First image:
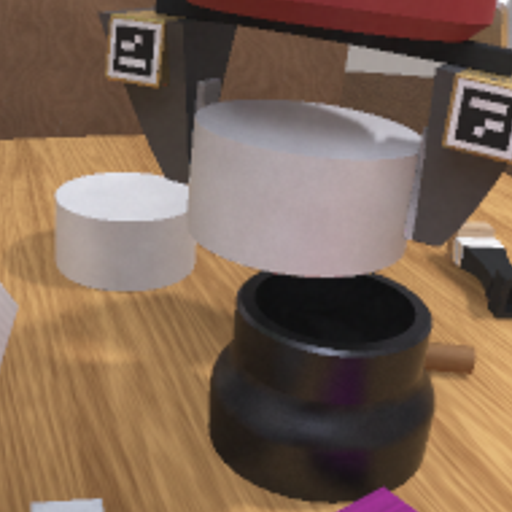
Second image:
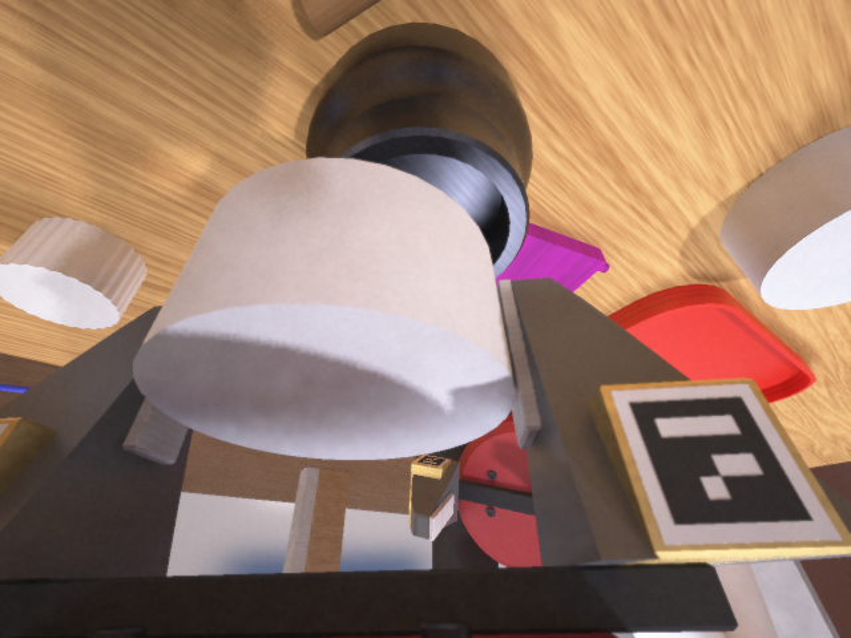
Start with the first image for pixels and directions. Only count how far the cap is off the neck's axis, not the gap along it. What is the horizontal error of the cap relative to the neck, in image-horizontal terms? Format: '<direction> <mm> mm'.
left 12.7 mm
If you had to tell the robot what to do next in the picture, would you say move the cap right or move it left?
I'd say move it right.
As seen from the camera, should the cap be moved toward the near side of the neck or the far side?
near
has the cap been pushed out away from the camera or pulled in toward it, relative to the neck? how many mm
pushed out away from the camera, 6.5 mm
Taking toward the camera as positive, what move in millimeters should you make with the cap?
6.5 mm
